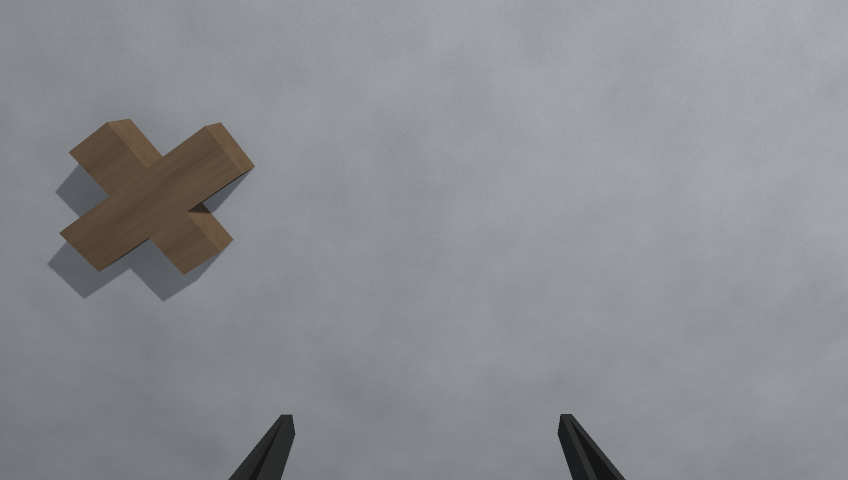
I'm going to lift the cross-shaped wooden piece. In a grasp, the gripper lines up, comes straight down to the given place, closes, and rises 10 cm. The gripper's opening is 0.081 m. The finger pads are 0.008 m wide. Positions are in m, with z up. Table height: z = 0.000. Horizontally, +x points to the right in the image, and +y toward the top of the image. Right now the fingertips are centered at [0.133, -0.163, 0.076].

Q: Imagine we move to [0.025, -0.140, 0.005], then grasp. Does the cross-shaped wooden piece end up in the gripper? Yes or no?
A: No

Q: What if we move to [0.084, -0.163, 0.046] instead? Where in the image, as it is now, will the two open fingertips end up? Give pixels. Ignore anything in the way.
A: [185, 360] and [402, 360]

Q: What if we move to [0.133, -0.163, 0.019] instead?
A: [332, 320] and [519, 320]

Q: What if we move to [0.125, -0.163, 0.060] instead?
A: [284, 386] and [520, 386]

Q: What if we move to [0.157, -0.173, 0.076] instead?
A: [372, 447] and [631, 447]

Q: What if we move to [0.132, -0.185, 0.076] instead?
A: [296, 475] and [545, 474]

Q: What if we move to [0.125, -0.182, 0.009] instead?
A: [322, 342] and [494, 342]

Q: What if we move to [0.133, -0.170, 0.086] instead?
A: [286, 469] and [566, 468]
